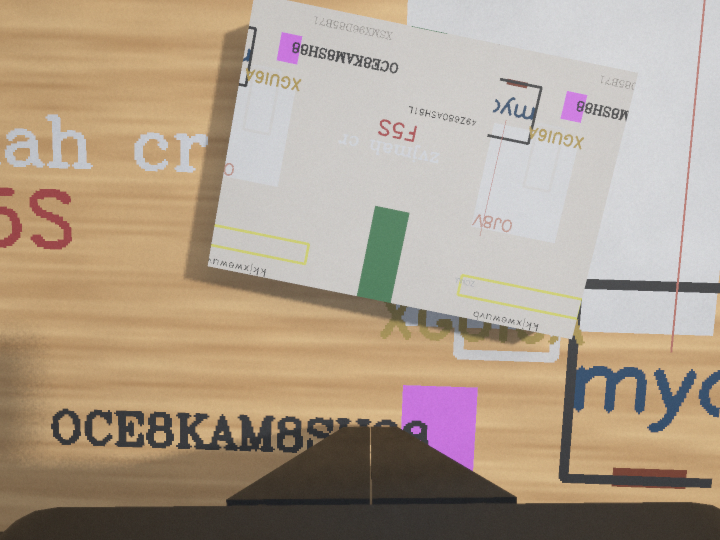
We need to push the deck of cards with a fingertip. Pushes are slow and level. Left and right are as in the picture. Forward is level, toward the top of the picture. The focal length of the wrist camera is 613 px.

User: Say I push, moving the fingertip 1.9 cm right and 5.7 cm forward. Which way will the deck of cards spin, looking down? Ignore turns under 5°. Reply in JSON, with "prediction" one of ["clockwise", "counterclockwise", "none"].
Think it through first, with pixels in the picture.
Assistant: The push goes from [370, 436] to [445, 217].
In the picture, it goes mostly up.
The center of mass is at [415, 173].
The push's line passes right of the center of mass.
Pushing up, right of the center of mass, turns it counterclockwise.
Answer: {"prediction": "counterclockwise"}
